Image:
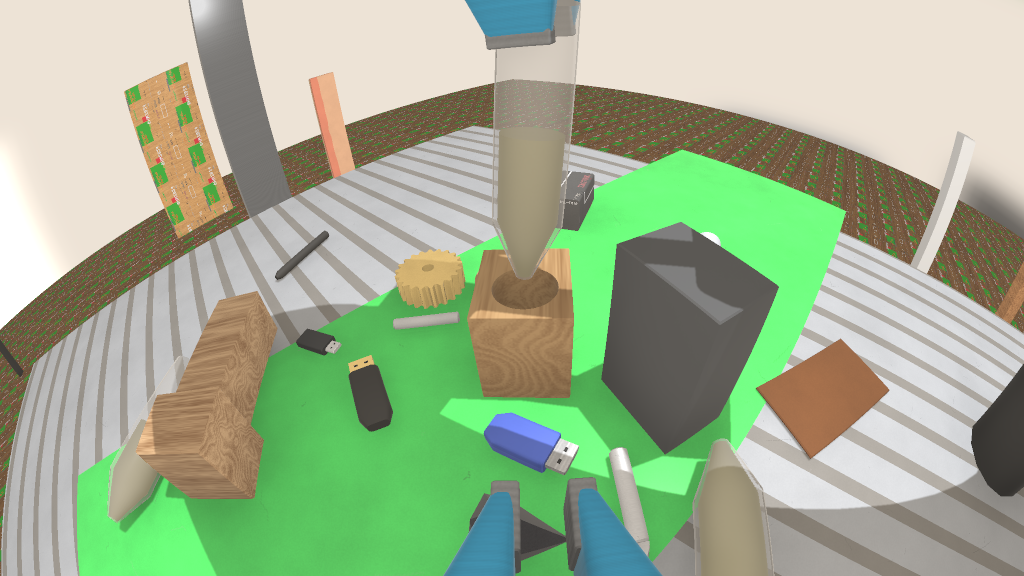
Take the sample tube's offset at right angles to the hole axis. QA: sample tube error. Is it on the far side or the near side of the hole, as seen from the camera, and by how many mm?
Far side, 4.4 mm

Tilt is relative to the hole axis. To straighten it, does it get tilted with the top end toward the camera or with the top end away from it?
Top toward

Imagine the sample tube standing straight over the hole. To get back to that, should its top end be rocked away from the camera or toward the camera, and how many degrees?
Toward the camera, 3 degrees.

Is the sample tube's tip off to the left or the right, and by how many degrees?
The left, 6°

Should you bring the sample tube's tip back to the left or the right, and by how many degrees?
The right, 6°

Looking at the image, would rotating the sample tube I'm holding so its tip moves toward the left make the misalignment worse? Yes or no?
Yes
